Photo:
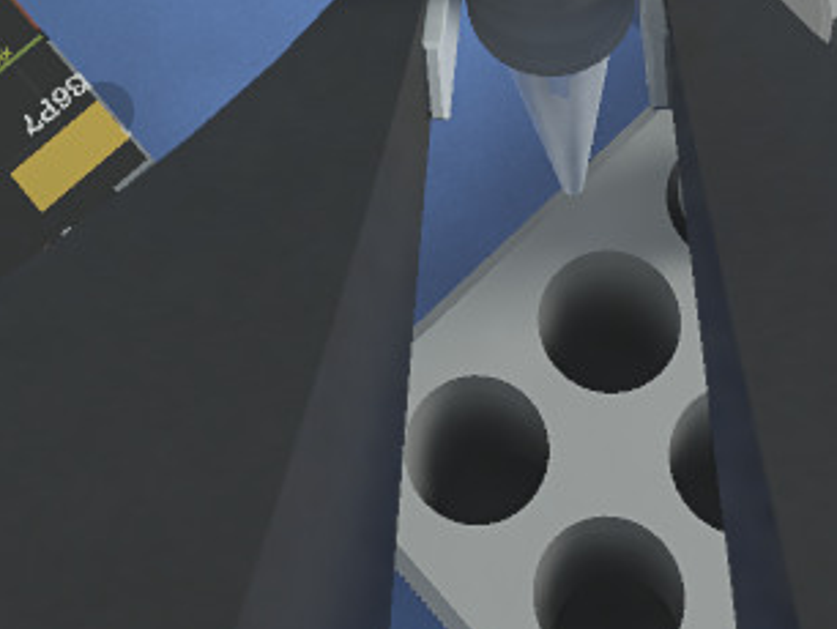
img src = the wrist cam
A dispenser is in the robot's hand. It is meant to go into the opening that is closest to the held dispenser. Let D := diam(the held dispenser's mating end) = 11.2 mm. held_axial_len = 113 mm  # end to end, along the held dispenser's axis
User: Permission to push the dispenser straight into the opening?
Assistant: No. Shift the dispenser 3 mm to the right and 6 mm toward the bottom of the picture. Then slide it straight in.
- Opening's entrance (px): (609, 320)
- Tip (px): (572, 185)
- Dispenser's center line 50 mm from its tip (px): (552, 9)
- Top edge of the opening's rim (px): (605, 250)
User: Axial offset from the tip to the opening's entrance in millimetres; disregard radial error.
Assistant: Hard to tell when looking along the axis: probably 17 to 44 mm. A look from the side would settle it.
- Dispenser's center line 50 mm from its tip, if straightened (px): (552, 9)
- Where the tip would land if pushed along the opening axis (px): (583, 275)
